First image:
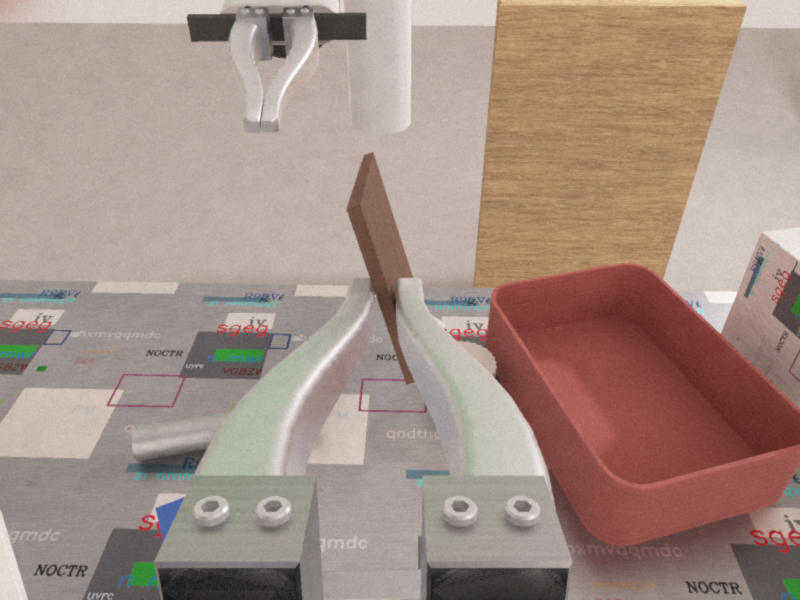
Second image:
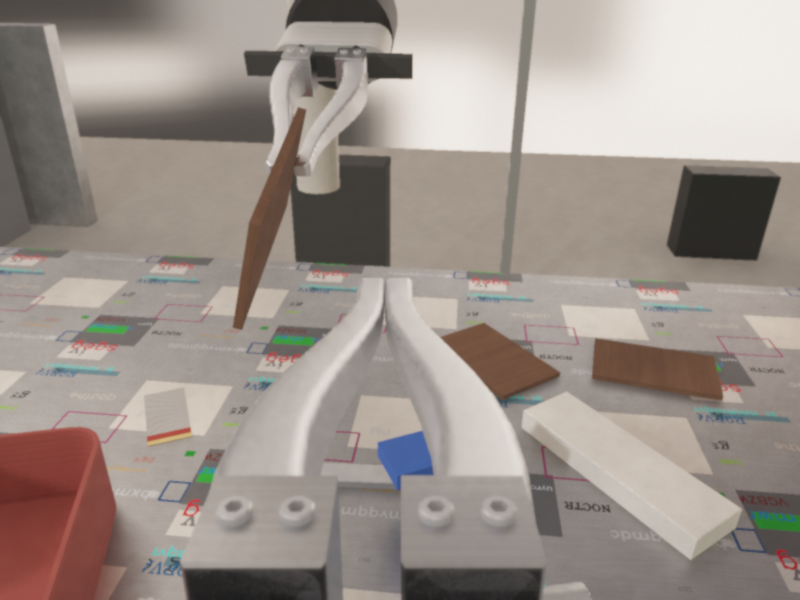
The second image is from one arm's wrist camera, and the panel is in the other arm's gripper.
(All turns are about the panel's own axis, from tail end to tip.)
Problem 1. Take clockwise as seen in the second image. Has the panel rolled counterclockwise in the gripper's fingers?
No

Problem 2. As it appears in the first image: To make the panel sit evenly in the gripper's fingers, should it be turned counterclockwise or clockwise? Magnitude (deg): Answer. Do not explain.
Clockwise, 16.9 degrees

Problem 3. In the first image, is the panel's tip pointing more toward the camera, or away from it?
Away
